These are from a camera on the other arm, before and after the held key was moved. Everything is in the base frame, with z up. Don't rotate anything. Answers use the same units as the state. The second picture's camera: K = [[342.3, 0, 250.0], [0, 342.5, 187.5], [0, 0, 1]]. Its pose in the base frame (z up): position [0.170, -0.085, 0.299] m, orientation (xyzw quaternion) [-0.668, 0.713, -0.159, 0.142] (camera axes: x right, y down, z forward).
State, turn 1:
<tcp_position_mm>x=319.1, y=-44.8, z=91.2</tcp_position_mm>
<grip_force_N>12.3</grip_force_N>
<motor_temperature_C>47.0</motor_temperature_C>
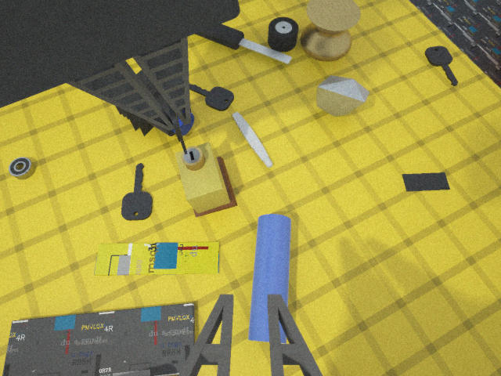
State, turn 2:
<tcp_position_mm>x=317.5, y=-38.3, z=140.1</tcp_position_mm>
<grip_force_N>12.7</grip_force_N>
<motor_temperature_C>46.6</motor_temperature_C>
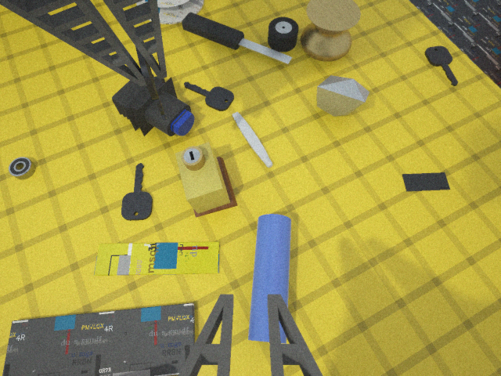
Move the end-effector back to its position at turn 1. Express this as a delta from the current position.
x=1.6, y=-6.5, z=-48.9
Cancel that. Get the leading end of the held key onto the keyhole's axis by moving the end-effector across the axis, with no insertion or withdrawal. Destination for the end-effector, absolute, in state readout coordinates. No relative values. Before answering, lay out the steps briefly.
Now at x=317.5, y=-38.3, z=140.1
Move by x=0.4, y=-3.0, z=0.4
x: 317.5 + 0.4 = 317.9
y: -38.3 - 3.0 = -41.3
z: 140.1 + 0.4 = 140.5
Answer: x=317.9, y=-41.3, z=140.5
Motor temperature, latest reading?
46.6 C
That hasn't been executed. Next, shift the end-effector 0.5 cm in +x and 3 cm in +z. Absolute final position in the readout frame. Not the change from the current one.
x=322.5, y=-38.3, z=170.1
